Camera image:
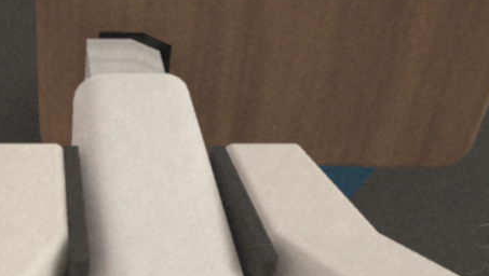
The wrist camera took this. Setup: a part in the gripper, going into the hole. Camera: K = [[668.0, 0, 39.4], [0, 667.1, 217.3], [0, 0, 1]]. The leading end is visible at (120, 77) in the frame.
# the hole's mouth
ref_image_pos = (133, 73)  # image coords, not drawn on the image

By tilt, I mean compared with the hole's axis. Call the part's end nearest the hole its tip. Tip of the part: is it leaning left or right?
Left.

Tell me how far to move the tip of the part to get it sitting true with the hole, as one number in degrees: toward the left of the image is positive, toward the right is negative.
-6°

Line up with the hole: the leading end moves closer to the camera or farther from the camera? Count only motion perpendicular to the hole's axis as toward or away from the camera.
Farther

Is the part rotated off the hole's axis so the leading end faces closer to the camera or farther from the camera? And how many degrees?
Closer, 9°

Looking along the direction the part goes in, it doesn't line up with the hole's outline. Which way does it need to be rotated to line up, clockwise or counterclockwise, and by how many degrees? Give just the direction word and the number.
counterclockwise 2

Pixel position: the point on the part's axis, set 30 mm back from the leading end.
(141, 208)

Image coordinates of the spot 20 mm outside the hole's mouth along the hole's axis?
(134, 132)

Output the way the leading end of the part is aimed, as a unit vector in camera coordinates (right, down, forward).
[0.00, -0.68, 0.73]

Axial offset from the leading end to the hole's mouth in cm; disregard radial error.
0.32 cm

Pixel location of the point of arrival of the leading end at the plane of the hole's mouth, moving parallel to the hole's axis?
(120, 69)
